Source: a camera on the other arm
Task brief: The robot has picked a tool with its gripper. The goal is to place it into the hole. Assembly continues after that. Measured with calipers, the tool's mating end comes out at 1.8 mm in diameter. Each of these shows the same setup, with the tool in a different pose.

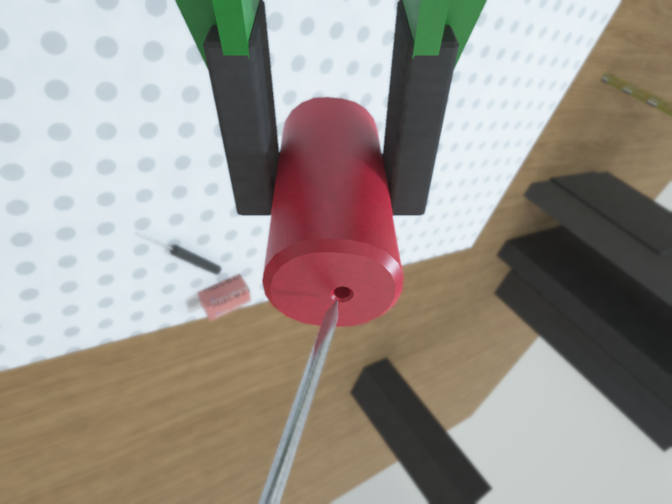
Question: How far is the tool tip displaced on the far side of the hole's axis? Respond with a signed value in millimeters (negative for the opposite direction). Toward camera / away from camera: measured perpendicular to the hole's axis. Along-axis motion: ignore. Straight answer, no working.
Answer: +0.5
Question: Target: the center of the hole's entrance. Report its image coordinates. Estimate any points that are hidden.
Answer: (342, 294)
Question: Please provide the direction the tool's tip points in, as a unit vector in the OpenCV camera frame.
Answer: [0.25, -0.64, 0.72]

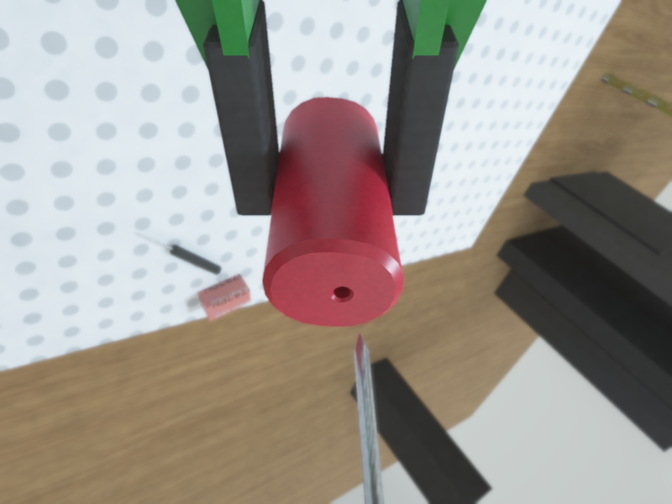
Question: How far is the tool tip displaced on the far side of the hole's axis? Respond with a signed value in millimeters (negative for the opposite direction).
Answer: +1.1
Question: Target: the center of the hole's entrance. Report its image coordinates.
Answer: (342, 294)
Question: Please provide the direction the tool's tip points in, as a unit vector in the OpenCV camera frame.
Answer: [-0.02, -0.65, 0.76]

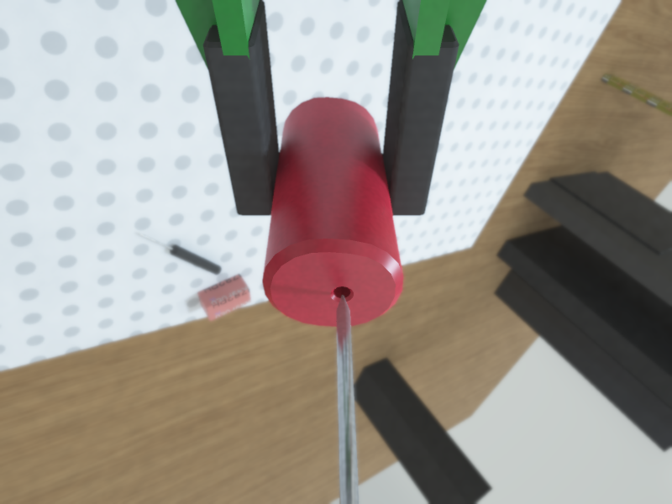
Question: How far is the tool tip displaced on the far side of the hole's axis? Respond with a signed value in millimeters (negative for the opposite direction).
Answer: 0.0
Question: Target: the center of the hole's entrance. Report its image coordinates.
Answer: (342, 294)
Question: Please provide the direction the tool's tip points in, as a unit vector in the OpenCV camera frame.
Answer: [-0.01, -0.68, 0.74]

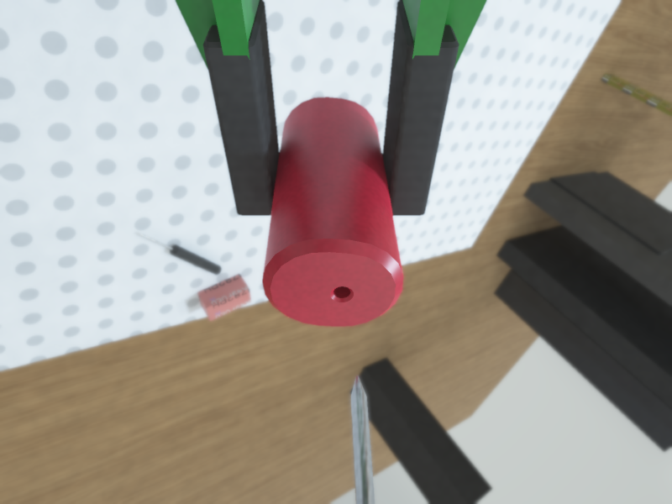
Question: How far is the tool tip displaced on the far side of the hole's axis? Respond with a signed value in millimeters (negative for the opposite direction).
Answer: +0.8
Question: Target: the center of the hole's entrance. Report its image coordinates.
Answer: (342, 294)
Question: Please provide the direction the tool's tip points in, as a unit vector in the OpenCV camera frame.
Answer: [-0.01, -0.67, 0.74]

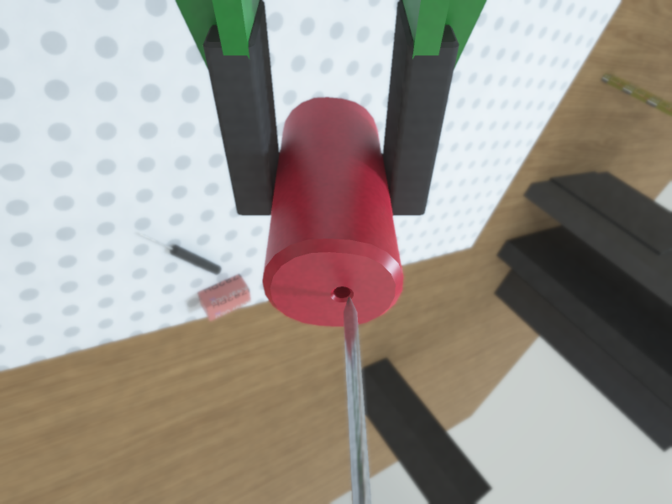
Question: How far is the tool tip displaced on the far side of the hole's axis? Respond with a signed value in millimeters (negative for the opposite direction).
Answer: +0.5
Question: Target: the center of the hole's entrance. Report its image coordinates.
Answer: (342, 294)
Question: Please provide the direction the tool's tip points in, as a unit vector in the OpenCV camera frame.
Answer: [-0.02, -0.66, 0.75]

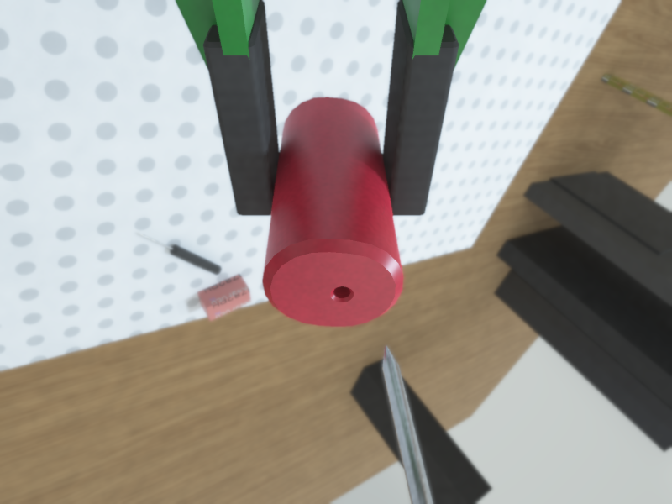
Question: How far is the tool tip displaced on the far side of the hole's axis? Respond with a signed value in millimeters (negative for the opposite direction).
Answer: -2.8
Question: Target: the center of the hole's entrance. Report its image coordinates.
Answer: (342, 294)
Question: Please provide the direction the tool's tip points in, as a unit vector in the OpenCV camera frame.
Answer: [-0.10, -0.66, 0.75]

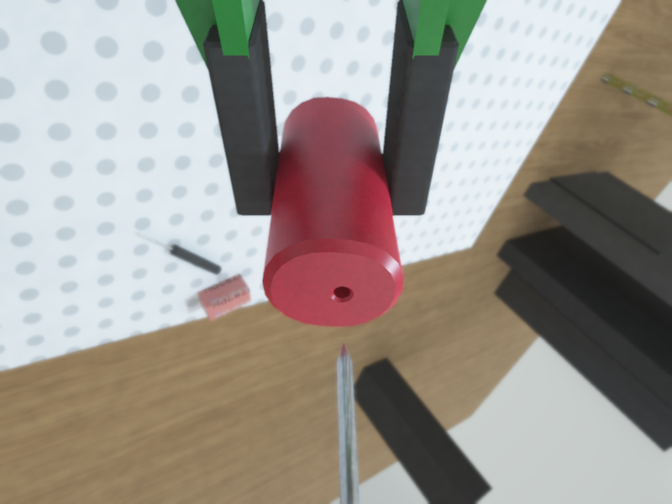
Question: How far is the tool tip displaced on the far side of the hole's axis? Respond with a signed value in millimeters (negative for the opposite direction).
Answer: 0.0
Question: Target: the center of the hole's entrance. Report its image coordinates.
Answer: (342, 294)
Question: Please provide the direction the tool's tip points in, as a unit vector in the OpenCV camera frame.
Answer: [-0.01, -0.67, 0.74]

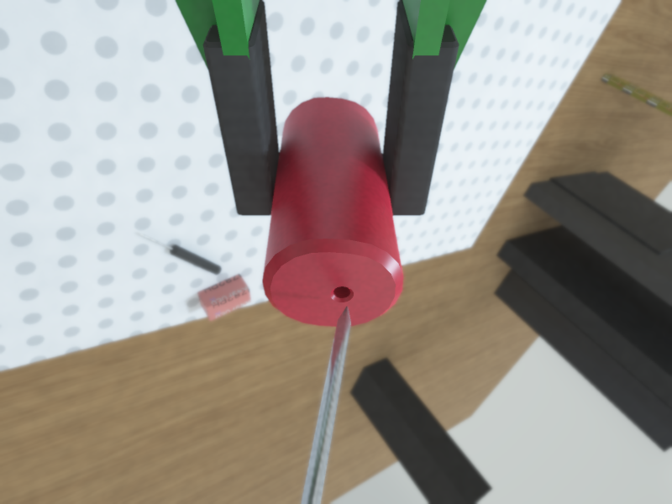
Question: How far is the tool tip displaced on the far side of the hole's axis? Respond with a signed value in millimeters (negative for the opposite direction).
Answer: +1.2
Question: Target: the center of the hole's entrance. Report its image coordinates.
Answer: (342, 294)
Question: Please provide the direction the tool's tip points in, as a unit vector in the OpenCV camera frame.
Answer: [0.16, -0.64, 0.75]
